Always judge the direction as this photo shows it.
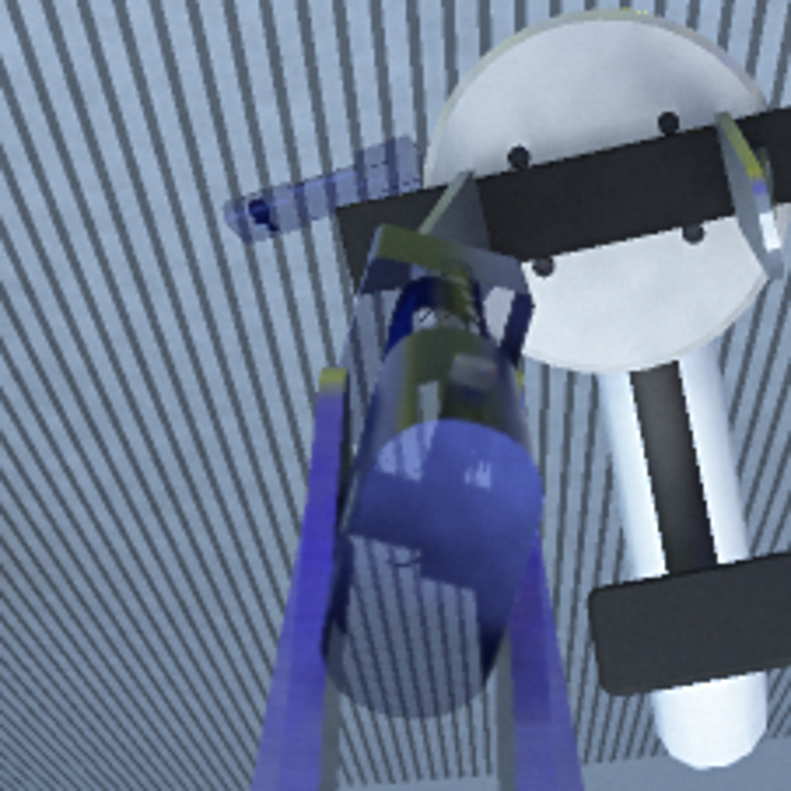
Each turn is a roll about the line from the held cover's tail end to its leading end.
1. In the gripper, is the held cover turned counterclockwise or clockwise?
clockwise
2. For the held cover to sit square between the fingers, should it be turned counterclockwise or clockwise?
counterclockwise
